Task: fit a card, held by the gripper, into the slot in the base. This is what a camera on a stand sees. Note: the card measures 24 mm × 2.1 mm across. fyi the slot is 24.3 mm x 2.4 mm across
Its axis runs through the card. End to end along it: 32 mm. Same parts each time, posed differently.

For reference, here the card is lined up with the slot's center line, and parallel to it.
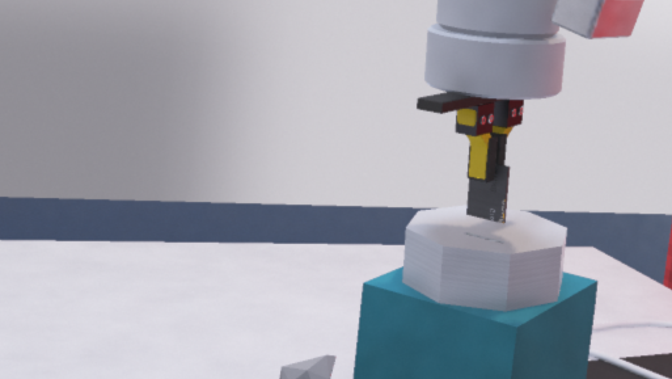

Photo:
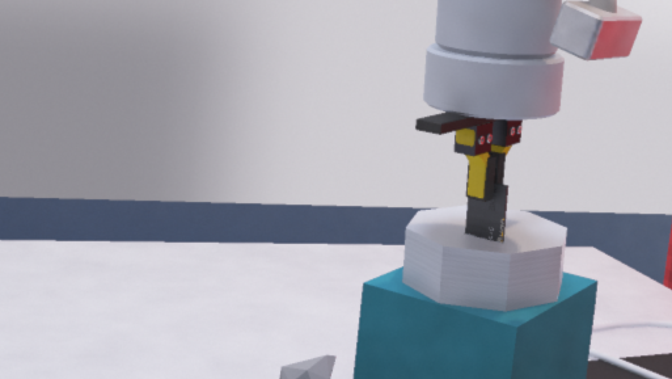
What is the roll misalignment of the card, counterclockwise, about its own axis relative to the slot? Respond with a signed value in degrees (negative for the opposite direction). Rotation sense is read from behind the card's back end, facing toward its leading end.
0
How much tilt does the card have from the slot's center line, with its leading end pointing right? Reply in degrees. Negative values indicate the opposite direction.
0
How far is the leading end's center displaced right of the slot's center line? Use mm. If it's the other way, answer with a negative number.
0.1
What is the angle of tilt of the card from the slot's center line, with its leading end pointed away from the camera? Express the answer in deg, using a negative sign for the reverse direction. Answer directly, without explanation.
0

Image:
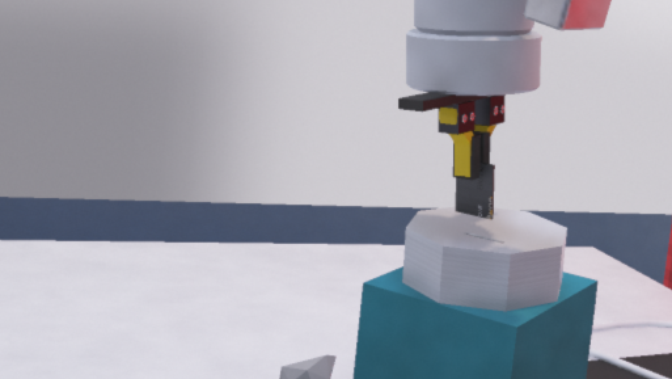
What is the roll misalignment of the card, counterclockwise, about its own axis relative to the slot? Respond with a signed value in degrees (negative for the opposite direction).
0
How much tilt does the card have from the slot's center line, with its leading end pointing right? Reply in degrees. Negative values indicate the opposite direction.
3
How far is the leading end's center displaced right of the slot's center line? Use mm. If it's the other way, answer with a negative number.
-6.6
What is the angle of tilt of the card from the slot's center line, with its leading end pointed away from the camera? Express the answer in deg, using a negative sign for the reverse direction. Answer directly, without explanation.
5

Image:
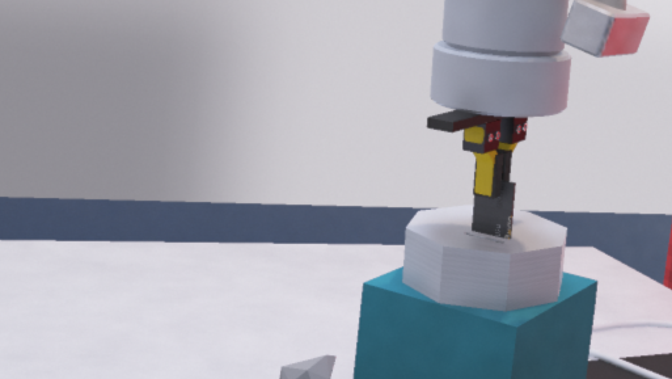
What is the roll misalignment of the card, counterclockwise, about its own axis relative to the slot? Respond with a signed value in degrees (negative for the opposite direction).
2
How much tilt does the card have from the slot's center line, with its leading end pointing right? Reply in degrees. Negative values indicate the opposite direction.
0
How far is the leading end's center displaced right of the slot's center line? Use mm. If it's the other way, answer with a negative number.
3.7
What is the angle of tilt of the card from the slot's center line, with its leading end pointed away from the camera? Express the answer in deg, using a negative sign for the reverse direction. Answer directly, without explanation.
0

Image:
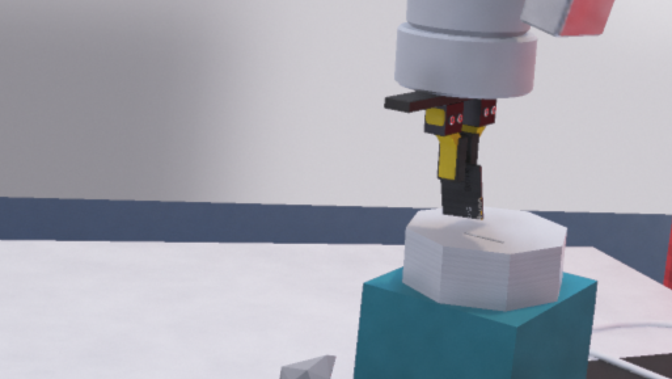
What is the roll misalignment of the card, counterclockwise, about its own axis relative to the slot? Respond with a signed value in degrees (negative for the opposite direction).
9
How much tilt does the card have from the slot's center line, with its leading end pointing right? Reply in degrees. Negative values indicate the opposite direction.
6
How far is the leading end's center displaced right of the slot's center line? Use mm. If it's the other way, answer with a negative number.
-12.5
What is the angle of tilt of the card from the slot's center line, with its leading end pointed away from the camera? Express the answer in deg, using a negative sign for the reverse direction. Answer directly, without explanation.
10

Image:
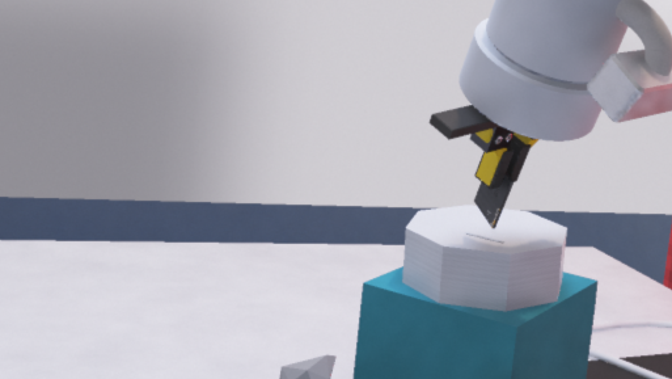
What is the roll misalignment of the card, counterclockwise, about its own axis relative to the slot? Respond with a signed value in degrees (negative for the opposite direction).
-29
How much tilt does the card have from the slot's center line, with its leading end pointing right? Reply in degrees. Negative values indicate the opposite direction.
-14
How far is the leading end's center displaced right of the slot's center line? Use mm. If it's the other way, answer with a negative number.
-1.0
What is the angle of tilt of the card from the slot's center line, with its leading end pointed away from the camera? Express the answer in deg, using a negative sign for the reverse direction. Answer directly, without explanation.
19

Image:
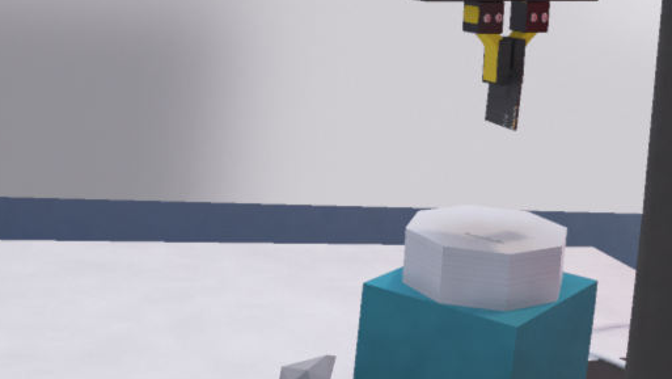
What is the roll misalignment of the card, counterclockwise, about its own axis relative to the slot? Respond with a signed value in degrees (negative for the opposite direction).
-18
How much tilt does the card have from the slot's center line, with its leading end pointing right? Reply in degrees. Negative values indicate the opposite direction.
-2
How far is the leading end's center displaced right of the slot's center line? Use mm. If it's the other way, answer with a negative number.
4.0
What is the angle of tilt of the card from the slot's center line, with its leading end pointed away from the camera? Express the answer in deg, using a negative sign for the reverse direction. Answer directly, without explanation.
2
